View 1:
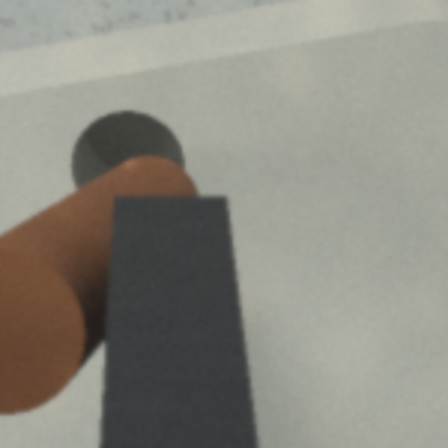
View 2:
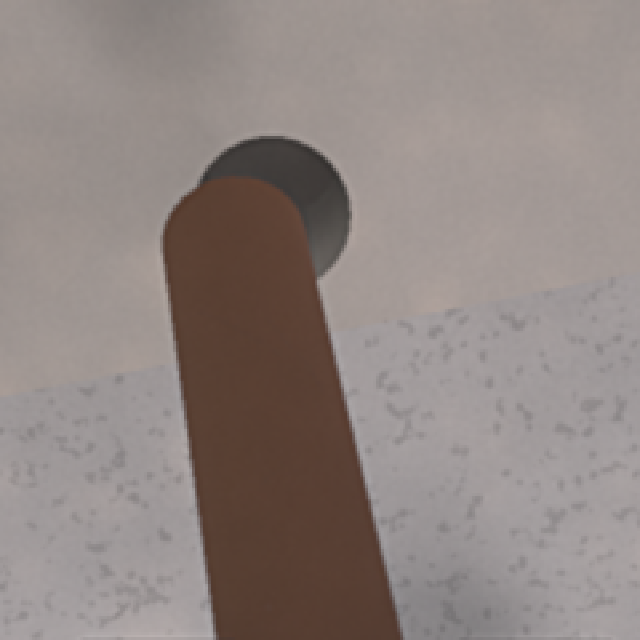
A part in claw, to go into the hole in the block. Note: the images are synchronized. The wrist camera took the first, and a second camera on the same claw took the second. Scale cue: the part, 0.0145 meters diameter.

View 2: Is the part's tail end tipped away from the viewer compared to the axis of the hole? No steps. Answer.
yes

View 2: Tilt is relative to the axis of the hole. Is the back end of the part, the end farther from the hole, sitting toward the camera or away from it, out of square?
Away from it

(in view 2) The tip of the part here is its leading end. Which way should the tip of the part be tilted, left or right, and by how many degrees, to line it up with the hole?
Right, 6 degrees

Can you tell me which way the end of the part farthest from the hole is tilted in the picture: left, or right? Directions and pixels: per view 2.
Right

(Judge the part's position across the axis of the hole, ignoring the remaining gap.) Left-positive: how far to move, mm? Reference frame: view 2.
-4 mm

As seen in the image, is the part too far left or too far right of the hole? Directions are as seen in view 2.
Too far left

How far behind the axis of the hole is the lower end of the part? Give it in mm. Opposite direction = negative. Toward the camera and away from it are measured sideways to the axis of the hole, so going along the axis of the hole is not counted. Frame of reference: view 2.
-2

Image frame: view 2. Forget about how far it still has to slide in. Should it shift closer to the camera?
No
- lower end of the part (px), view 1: (150, 207)
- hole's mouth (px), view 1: (127, 166)
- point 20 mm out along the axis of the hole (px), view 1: (120, 206)
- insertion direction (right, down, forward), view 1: [0.04, -0.32, 0.95]
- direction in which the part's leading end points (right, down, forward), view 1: [0.14, -0.14, 0.98]
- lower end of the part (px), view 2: (233, 244)
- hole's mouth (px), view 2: (271, 217)
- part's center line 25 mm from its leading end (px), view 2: (261, 388)
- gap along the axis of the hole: 14 mm
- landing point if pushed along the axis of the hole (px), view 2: (235, 198)
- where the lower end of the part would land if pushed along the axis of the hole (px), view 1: (153, 179)
